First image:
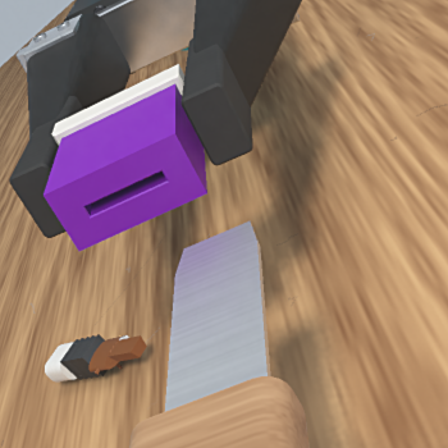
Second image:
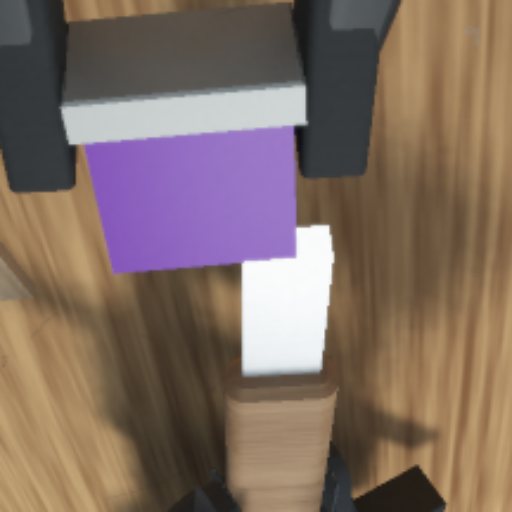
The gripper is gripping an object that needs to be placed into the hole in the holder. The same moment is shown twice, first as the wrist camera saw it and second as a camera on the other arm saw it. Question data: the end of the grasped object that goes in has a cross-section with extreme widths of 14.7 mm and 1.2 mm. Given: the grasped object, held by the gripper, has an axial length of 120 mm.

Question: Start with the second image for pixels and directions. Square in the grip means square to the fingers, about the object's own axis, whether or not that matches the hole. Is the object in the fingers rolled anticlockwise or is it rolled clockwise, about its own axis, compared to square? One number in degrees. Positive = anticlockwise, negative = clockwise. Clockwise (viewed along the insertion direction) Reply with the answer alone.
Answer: 26.2
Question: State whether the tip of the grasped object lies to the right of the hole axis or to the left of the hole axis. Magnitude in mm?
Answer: right, 13 mm
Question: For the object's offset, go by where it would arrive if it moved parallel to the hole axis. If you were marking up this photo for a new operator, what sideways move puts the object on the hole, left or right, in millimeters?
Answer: Left, 13 mm
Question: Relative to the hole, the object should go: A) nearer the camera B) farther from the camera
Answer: A
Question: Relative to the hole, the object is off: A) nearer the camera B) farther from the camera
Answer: B
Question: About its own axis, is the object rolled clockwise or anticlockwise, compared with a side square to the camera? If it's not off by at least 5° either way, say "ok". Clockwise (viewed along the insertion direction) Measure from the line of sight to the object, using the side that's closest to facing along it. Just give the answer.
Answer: clockwise
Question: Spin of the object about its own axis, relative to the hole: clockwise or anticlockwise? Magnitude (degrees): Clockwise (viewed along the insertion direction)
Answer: anticlockwise, 0.7°
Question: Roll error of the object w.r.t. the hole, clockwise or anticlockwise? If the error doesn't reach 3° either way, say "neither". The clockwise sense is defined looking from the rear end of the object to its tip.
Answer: neither
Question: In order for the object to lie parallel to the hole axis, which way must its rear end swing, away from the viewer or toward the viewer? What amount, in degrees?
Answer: toward, 1.4°
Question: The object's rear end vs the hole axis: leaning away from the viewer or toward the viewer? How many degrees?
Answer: away, 1.4°
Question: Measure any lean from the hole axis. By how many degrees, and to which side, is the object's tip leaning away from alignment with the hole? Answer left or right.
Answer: 3.2 degrees, right
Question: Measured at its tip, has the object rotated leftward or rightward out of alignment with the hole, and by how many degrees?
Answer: Rightward, 3.2°
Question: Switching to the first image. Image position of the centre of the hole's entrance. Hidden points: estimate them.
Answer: [125, 194]
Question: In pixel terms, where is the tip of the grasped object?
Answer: [217, 236]
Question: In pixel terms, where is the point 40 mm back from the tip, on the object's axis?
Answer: [217, 390]
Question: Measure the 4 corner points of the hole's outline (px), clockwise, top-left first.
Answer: [84, 207], [161, 171], [167, 181], [90, 216]
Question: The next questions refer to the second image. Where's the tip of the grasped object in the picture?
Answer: [289, 226]
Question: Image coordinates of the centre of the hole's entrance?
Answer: [203, 231]
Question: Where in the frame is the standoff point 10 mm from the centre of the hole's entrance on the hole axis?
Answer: [208, 272]
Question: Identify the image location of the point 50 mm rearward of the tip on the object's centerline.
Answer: [280, 385]
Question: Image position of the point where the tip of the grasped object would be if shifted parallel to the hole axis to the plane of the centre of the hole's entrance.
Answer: [287, 176]
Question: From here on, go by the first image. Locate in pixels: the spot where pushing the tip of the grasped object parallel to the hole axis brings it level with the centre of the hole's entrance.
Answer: [214, 205]
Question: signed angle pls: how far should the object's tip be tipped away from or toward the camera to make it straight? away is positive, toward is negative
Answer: +2.8°
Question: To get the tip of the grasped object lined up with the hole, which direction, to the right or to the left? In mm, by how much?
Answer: left, 16 mm
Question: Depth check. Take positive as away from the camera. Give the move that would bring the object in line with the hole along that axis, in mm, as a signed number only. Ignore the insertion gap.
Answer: -2
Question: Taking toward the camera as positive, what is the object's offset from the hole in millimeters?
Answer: -2 mm
